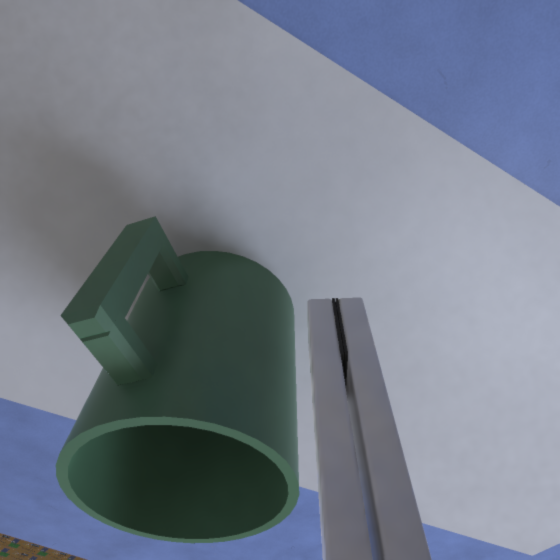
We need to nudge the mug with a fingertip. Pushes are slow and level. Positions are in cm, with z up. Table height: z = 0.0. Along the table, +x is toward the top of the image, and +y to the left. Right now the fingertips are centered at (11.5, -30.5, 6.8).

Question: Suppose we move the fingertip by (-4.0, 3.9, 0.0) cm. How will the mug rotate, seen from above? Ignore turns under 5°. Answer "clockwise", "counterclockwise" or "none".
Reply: none

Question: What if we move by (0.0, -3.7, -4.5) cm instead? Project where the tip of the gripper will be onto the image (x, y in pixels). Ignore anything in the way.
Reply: (422, 240)

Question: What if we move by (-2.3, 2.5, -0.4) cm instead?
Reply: (246, 366)
